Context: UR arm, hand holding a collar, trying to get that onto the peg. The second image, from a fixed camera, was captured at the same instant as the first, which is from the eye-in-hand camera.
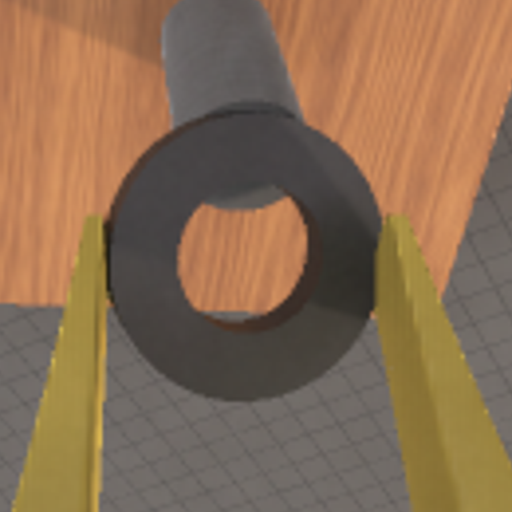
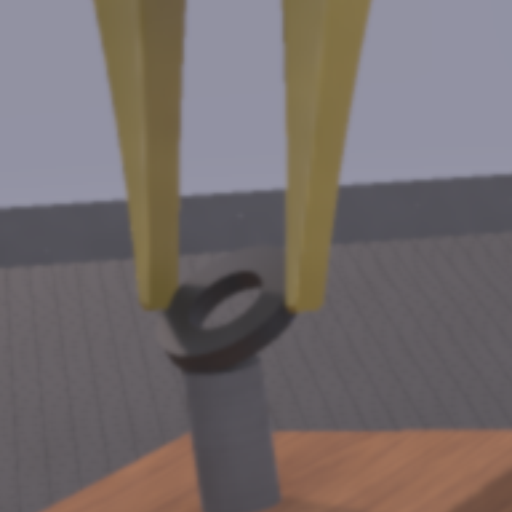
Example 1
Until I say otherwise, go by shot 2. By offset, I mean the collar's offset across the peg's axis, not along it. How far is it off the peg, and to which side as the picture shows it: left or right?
5.4 mm to the right

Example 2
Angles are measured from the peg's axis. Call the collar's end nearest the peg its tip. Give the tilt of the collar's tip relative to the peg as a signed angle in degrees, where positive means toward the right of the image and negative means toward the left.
+21°

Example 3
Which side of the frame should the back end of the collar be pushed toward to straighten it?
Right

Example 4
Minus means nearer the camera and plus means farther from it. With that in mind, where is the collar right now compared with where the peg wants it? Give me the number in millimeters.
+6.5 mm

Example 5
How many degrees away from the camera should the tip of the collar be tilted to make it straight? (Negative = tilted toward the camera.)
-23°

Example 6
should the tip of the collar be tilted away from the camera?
no
